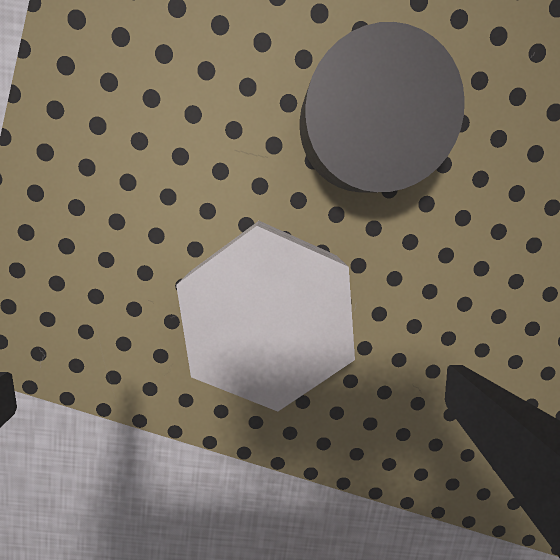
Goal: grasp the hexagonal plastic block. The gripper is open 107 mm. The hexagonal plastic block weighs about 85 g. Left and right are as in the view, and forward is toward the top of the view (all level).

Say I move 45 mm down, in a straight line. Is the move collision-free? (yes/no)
yes

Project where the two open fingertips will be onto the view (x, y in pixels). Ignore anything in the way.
(93, 329) and (392, 325)

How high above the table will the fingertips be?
33 mm
